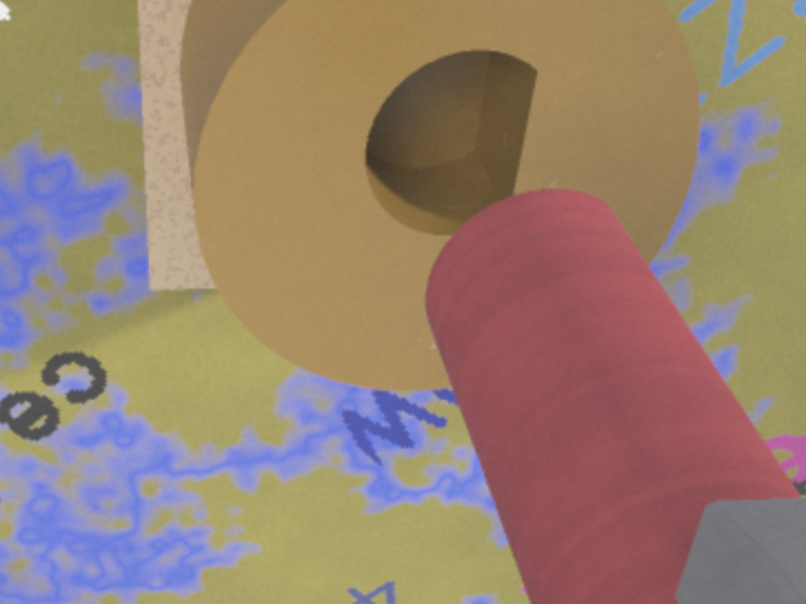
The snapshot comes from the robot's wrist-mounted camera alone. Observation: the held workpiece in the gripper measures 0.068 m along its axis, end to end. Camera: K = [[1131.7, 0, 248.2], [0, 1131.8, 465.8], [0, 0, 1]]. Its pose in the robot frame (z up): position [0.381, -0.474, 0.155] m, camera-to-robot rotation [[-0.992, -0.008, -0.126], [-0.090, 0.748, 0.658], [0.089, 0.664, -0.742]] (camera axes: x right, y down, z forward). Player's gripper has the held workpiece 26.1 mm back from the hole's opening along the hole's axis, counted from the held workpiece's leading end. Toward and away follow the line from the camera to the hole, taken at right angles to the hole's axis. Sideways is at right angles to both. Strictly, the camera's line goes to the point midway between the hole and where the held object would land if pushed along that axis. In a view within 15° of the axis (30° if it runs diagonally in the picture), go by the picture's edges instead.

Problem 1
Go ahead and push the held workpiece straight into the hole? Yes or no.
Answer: No. Twist the held workpiece 3° clockwise, as seen from its rear end. Then guide it straight in.
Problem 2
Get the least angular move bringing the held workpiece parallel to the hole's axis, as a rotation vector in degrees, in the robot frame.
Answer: [0, 0, 0]
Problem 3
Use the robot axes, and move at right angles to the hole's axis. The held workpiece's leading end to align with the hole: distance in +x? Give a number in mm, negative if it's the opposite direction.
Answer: -0.2
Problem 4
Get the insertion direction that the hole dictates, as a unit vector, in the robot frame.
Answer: [0.00, 0.00, -1.00]
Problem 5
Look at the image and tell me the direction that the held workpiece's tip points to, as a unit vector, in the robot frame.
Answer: [0.00, 0.00, -1.00]
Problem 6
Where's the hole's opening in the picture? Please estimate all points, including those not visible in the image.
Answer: (463, 148)
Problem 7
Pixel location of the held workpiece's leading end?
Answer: (527, 279)
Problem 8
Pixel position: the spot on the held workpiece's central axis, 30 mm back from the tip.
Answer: (642, 508)
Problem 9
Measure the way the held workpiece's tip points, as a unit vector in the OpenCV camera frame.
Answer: [-0.09, -0.66, 0.74]
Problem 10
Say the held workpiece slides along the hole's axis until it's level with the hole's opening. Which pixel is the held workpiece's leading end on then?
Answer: (461, 148)
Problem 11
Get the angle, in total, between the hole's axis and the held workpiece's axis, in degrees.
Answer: 0°
